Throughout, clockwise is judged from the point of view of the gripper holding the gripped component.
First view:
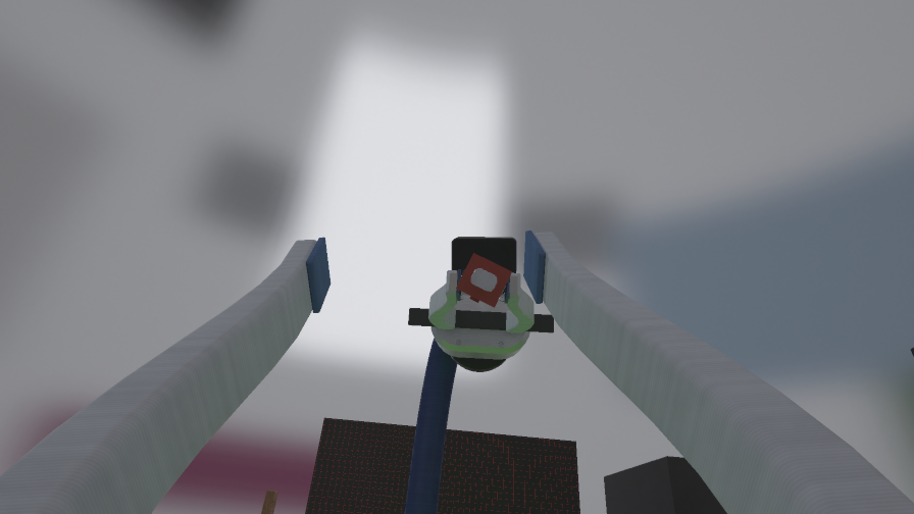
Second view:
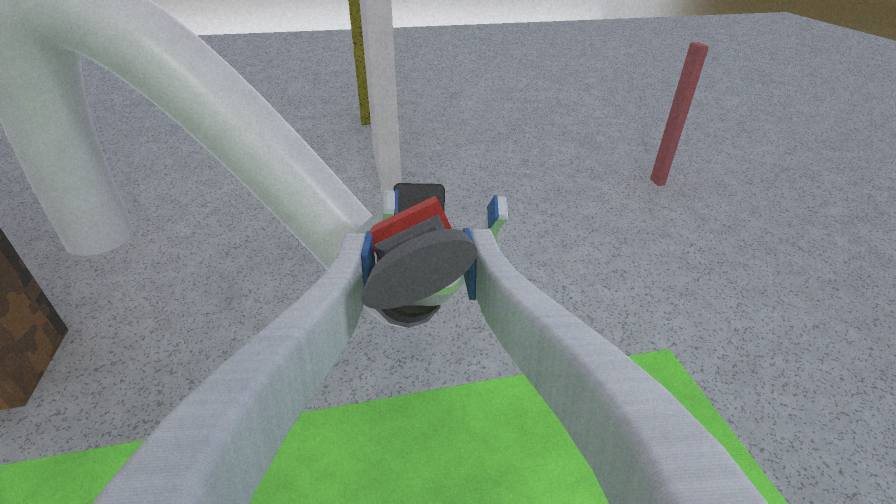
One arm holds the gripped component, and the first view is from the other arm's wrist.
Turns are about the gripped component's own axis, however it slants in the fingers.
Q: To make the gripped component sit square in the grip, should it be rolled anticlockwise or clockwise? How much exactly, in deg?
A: Clockwise, 24°
